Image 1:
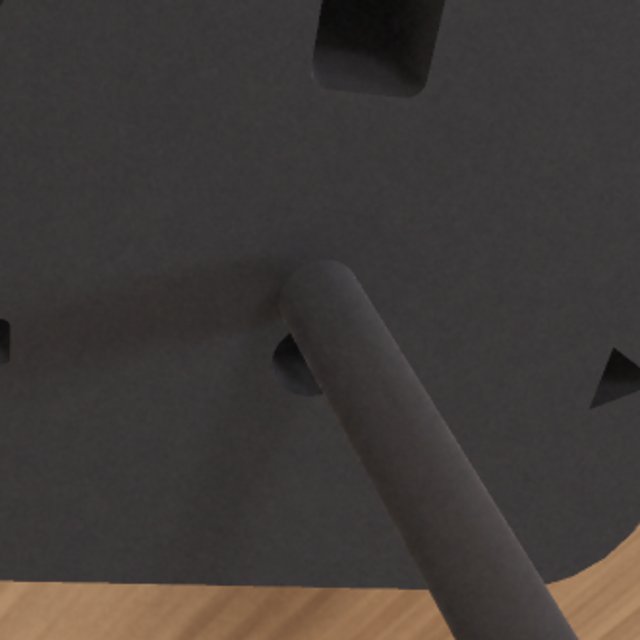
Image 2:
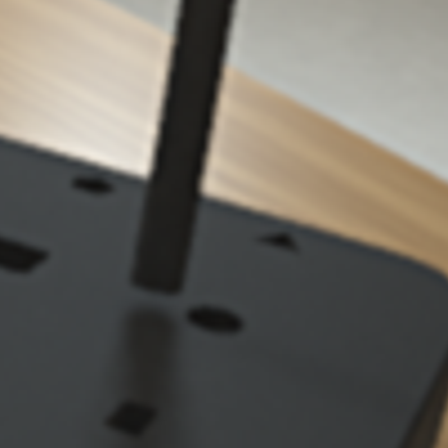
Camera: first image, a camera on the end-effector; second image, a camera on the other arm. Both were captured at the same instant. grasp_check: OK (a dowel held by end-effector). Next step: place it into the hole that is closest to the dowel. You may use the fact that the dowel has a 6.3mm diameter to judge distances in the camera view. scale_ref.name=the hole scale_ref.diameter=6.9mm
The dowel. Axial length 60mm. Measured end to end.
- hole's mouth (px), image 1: [313, 361]
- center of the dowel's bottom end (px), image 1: [318, 297]
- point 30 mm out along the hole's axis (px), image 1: [378, 624]
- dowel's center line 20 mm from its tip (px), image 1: [410, 456]
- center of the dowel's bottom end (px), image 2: [155, 285]
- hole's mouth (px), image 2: [215, 319]
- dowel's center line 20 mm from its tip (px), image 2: [187, 114]
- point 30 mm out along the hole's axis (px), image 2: [264, 70]
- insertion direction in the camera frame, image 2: [-0.08, 0.89, 0.44]
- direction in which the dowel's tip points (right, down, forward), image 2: [-0.13, 0.95, 0.29]
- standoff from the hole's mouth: 2 mm
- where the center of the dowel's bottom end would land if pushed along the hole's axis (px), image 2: [152, 304]
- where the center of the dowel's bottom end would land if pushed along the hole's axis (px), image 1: [314, 280]
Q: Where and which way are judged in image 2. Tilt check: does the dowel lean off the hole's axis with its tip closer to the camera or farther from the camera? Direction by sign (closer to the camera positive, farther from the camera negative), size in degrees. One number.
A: 9
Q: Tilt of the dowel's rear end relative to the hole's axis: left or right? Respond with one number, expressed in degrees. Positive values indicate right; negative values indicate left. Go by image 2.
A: 0
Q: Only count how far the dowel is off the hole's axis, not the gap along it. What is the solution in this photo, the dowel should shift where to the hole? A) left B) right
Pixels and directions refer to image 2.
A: B
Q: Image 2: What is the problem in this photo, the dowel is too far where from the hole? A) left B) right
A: A
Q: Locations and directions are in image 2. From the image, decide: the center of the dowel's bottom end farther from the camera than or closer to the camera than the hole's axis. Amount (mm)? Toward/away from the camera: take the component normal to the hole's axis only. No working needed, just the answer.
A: 1 mm farther
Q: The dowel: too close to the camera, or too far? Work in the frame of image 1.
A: Too close
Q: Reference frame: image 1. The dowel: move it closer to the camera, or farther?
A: Farther
